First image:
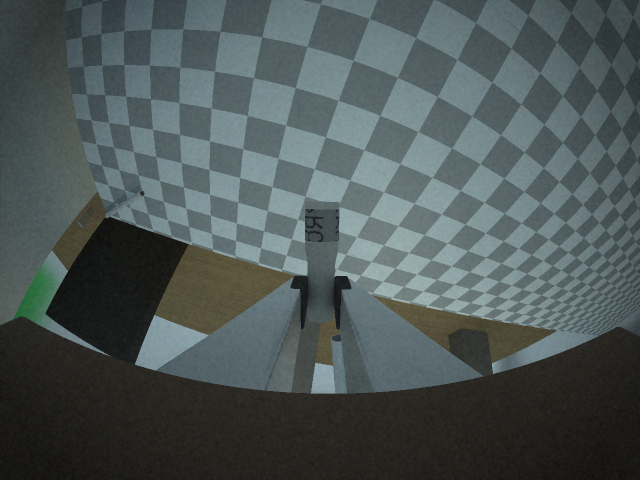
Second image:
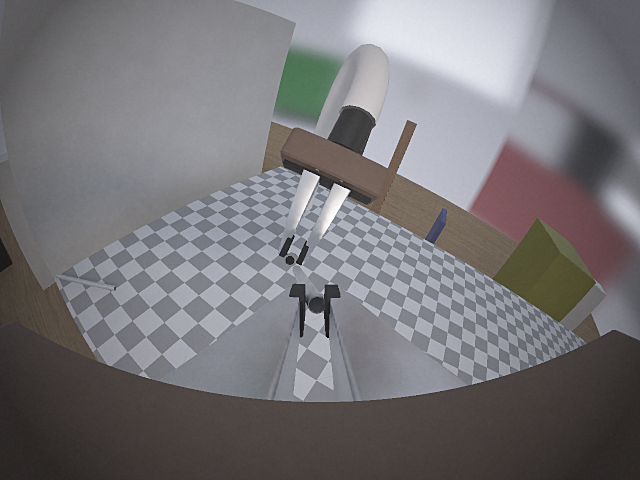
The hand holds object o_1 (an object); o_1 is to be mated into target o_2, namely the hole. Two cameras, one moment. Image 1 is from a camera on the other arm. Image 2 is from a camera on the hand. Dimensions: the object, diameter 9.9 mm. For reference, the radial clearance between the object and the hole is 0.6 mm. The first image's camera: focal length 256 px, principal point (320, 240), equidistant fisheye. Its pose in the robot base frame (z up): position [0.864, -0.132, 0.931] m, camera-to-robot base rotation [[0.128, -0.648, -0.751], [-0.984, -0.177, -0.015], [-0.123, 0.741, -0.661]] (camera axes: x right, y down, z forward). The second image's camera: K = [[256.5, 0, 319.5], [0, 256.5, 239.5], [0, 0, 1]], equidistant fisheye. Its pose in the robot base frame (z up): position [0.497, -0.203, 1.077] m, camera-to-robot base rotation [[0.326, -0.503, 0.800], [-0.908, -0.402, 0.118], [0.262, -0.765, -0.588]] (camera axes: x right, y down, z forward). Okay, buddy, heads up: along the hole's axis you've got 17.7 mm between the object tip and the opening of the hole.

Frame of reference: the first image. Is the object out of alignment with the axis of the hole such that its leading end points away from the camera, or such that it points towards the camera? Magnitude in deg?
towards, 1°

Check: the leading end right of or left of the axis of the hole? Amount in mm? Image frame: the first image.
right, 11.7 mm

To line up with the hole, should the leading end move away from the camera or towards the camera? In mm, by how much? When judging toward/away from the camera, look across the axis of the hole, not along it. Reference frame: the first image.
towards, 6.0 mm

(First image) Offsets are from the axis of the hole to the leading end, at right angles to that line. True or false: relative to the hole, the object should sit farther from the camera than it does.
False

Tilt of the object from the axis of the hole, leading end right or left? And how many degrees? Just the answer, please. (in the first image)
left, 6°

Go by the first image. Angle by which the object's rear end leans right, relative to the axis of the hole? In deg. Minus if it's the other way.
6

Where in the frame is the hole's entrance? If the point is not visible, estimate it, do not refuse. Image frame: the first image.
(320, 317)

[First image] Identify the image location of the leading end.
(338, 337)

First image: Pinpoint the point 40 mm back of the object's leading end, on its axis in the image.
(341, 383)

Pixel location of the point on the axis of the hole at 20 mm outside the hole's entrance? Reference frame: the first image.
(319, 345)

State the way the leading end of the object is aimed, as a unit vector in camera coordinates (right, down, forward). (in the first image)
[-0.09, -0.98, -0.15]

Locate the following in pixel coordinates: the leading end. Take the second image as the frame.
(296, 269)

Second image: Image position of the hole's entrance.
(289, 260)

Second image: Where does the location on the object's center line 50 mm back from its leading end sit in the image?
(300, 275)

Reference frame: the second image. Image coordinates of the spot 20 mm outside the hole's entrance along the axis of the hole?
(289, 260)

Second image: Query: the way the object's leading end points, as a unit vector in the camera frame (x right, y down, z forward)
[-0.16, 0.00, 0.99]

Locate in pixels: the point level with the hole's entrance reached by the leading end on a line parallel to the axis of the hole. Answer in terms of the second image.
(296, 268)

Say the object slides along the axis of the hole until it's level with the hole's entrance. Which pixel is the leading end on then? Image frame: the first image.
(339, 313)
